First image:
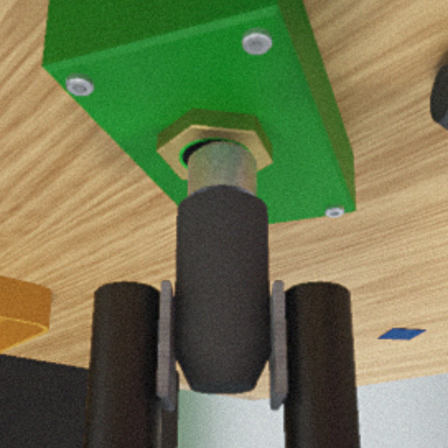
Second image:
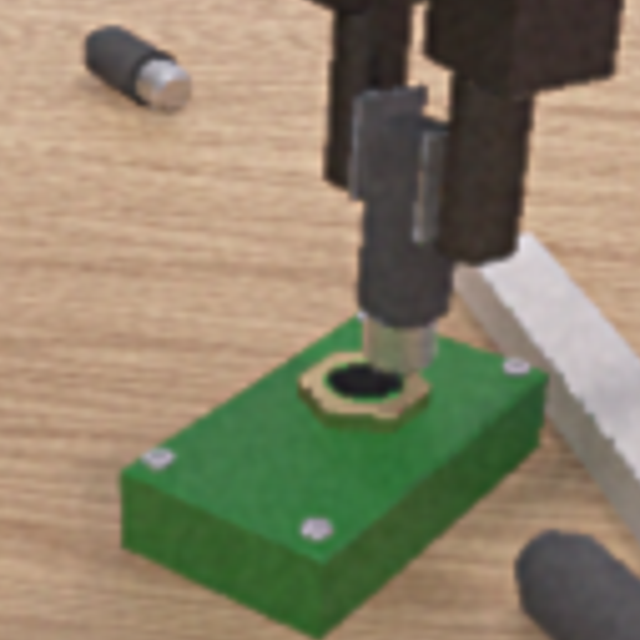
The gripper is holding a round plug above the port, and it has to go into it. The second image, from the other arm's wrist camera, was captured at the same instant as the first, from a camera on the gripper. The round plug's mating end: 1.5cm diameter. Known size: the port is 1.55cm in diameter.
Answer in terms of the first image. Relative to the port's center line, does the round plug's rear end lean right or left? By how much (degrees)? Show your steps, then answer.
Tip at [222, 154]
50 mm back along its center line: [222, 377]
If it were straight, that would be at [219, 378]
The difference has a component of 3.2 px right
At about 5.08 px/mm, that's 3.2 / 5.08 = 0.6 mm
Its rear end leans asin(0.6 / 50) = 1° that way, so its tip points left
Answer: right, 1 deg
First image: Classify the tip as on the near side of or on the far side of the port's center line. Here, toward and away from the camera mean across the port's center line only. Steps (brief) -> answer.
The first image: tip at [222, 154], port at [215, 158]
The second image: tip at [397, 362], port at [364, 381]
Let g be the gap along the axis, d the offset away from the first image's camera, and s the offset to the right in the first image
s ≈ 1.6 mm
In the first image it looks -0.7 mm out along the axis: 0.86 g + 0.51 d = -0.7
In the second image it looks 4.2 mm out along the axis: 0.86 g - 0.3 d - 0.41 s = 4.2
Solving: g = 3.3 mm, d = -6.9 mm
Answer: near side
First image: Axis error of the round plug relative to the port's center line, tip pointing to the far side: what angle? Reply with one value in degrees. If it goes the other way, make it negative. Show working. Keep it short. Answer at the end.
Tip at [222, 154]
50 mm back along its center line: [222, 377]
If it were straight, that would be at [219, 378]
The difference has a component of 1.4 px to the near side
At about 0.97 px/mm, that's 1.4 / 0.97 = 1.4 mm
Its rear end leans asin(1.4 / 50) = 2° that way, so its tip points to the far side
Answer: +2
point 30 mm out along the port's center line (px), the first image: [213, 280]
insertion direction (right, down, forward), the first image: [0.01, -0.96, 0.29]
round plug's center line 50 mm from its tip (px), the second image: [417, 136]
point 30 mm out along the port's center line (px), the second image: [371, 249]
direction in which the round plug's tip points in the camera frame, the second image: [-0.02, 0.90, 0.44]
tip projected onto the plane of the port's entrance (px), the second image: [396, 376]
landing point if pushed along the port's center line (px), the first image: [222, 142]
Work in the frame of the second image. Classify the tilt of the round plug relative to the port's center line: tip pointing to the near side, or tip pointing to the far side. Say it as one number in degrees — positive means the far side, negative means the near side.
0
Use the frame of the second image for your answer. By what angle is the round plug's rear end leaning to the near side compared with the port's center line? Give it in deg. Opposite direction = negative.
0
